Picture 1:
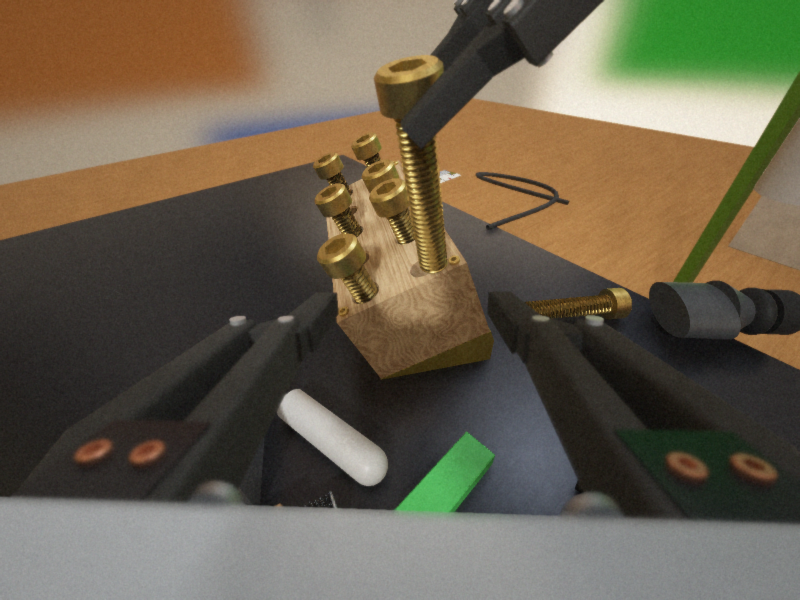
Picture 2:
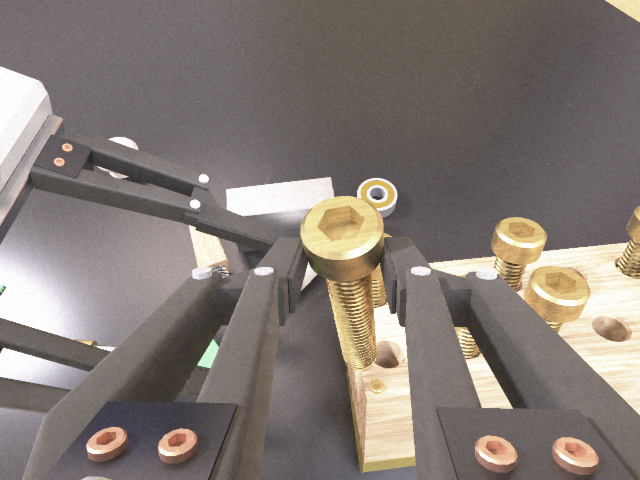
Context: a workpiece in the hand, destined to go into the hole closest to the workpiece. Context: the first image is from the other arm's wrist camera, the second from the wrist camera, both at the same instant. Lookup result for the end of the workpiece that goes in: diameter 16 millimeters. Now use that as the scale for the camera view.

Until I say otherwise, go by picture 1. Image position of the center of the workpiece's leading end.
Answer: (433, 264)
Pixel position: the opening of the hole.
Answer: (421, 266)
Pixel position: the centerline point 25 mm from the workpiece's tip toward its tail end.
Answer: (428, 227)
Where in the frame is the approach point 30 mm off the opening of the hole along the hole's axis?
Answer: (403, 226)
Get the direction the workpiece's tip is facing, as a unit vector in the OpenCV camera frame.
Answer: [0.18, 0.67, 0.72]
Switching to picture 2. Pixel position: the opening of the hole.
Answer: (387, 352)
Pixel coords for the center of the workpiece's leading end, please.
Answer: (360, 355)
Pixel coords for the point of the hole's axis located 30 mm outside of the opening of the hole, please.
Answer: (390, 312)
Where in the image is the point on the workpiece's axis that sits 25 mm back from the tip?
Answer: (356, 330)
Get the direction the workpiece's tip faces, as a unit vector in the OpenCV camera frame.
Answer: [0.13, 0.62, 0.78]
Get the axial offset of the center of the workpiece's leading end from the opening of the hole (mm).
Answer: 9.1
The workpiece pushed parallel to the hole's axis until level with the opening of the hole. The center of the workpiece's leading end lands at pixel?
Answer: (359, 366)
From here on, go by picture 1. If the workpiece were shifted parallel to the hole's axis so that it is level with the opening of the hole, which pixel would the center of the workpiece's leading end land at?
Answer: (438, 275)
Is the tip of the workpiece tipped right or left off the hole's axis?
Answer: Left
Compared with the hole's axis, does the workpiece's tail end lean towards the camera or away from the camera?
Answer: Towards
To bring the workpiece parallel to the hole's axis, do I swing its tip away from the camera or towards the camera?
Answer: Towards
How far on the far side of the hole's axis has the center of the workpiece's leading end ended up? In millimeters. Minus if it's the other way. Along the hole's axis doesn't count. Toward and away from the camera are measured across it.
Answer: -14.6
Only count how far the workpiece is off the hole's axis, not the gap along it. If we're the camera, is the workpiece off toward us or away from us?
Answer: toward us
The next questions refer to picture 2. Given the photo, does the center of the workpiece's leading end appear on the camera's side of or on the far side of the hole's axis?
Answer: Camera's side
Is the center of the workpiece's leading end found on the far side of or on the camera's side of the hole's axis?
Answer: Camera's side
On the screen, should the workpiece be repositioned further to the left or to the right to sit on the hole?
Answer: It should be repositioned further to the right.
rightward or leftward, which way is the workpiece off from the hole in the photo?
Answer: leftward
